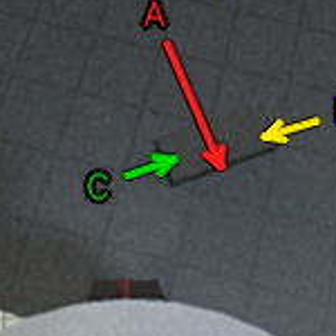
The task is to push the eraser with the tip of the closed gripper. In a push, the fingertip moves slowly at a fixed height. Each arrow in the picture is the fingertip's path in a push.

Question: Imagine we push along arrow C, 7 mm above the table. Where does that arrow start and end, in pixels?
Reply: From (126, 175) to (174, 159)

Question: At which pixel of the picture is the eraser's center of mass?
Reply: (217, 145)

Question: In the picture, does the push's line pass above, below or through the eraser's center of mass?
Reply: Through it

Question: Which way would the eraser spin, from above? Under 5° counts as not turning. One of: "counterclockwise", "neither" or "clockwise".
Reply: neither
